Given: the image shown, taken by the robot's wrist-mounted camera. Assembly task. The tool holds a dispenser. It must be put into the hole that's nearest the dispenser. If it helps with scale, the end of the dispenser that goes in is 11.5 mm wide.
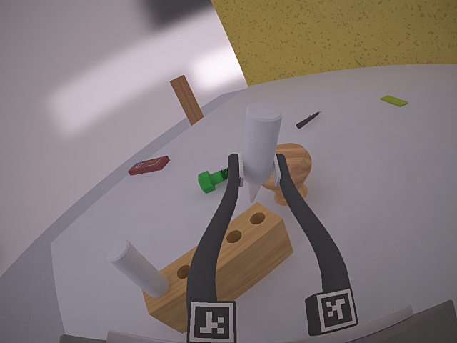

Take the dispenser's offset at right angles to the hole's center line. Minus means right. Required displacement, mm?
1.1 mm
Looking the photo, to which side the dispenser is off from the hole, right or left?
Right
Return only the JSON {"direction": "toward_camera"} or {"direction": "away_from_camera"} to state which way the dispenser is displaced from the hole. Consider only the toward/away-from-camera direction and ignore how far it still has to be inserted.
{"direction": "away_from_camera"}
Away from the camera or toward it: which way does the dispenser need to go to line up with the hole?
toward
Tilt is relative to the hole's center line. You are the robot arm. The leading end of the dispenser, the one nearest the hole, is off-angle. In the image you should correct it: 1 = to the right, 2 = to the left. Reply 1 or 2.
1
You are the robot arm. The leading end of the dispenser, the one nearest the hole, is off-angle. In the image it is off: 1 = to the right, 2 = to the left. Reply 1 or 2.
2
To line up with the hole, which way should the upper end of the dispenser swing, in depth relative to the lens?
Away from the lens
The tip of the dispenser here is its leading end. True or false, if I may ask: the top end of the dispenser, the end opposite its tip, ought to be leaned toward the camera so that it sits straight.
False
